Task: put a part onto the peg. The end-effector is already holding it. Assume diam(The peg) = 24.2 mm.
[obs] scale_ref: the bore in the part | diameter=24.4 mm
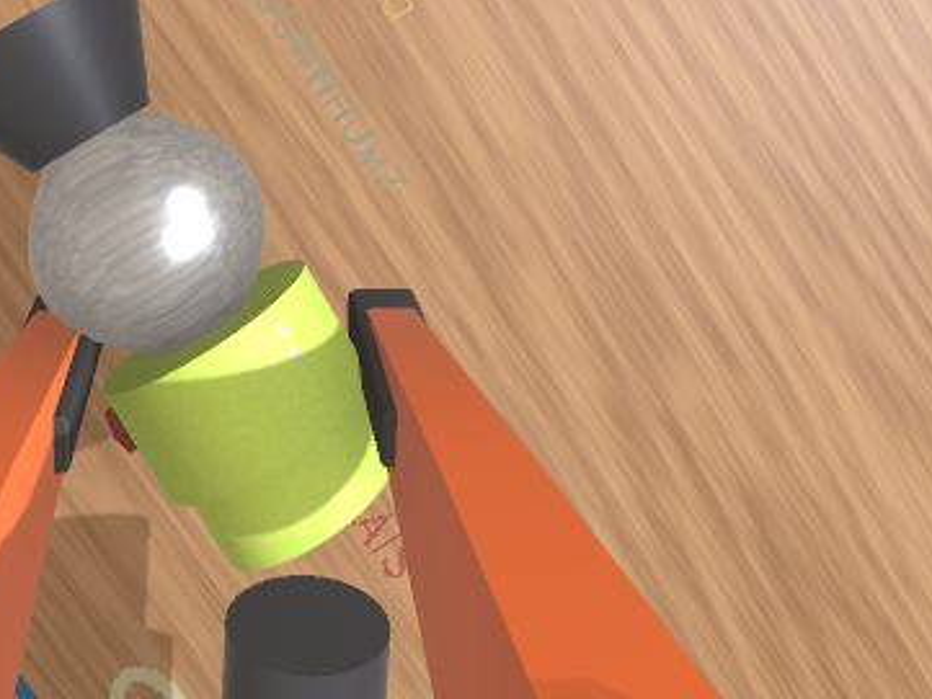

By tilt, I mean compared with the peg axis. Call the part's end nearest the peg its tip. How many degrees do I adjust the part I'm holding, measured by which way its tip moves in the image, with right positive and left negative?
-33.7°
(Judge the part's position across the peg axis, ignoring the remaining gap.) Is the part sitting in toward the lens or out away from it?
out
